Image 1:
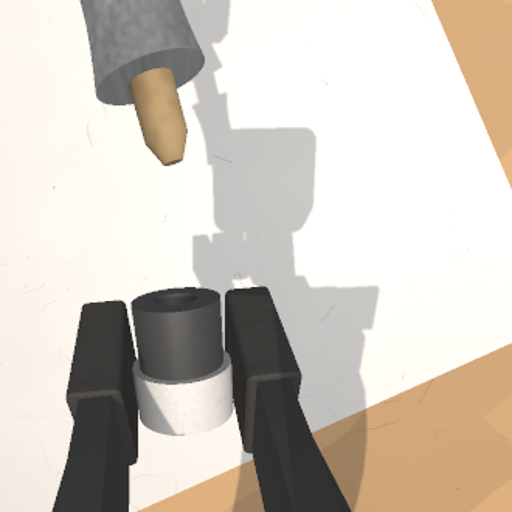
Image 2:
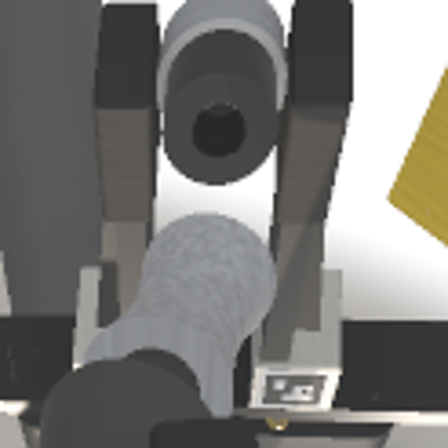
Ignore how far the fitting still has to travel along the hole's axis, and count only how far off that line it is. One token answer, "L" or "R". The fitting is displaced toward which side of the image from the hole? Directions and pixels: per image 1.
R
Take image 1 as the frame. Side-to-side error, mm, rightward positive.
2 mm
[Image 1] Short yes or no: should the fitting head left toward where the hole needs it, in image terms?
Yes
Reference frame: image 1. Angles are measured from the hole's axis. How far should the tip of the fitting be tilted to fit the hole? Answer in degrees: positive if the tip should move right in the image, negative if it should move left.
-11°
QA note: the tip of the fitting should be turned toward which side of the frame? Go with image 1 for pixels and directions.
Left
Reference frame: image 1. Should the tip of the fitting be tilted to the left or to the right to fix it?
The tip should be tilted to the left.
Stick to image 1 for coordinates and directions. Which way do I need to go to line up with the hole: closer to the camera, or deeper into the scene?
Deeper into the scene.
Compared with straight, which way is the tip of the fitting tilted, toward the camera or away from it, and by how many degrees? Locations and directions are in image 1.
Toward the camera, 9°
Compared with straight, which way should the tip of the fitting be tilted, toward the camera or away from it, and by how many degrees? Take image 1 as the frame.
Away from the camera, 9°
